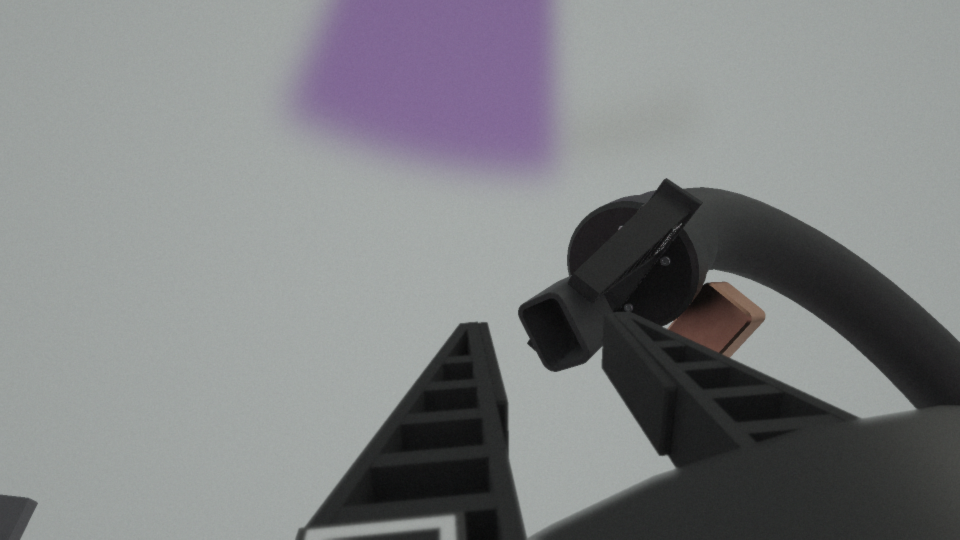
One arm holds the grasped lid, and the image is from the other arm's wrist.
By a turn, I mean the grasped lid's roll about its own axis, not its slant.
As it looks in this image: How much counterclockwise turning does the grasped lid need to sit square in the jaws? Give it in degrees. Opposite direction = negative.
28
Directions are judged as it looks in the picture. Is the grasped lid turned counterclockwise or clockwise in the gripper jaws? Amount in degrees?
clockwise, 28 degrees
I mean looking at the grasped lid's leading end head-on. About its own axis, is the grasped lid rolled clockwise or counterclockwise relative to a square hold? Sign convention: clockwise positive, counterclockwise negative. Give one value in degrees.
28
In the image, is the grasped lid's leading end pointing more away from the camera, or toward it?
toward
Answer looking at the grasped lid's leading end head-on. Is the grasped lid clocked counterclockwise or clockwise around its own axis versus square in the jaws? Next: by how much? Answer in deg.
clockwise, 28 degrees
